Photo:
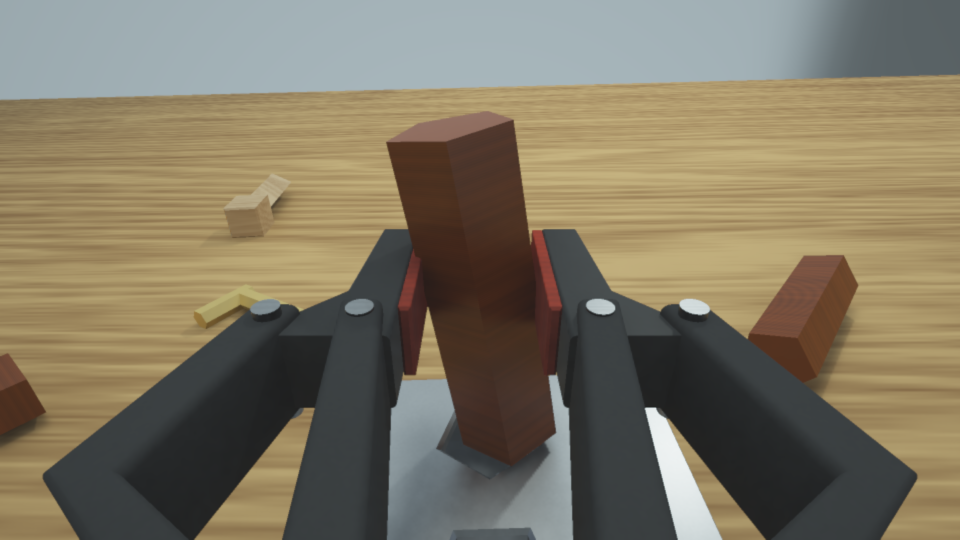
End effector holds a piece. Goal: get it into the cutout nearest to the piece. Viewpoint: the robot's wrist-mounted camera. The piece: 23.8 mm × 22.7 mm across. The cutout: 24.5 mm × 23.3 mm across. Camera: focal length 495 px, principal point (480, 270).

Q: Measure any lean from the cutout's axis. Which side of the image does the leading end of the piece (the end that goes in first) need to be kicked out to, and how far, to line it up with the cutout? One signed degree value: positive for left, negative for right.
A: 8°
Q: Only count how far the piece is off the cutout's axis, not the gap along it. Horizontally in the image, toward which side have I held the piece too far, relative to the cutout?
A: The right.
